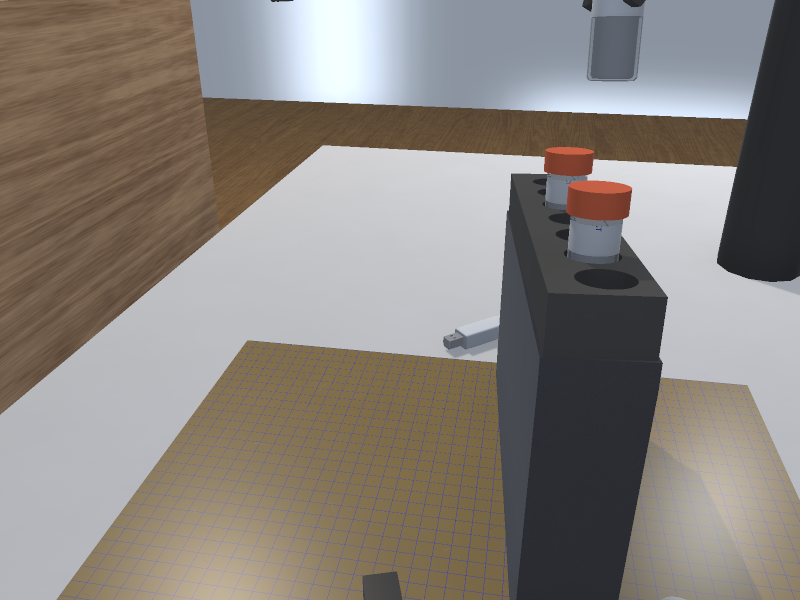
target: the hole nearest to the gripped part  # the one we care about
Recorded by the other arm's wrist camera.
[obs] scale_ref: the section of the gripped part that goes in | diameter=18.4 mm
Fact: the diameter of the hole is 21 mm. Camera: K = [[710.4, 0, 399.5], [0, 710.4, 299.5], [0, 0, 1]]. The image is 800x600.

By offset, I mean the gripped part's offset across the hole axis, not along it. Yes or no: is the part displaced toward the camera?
No
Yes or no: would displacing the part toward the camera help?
Yes
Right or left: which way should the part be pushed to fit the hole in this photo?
It should be pushed to the left.
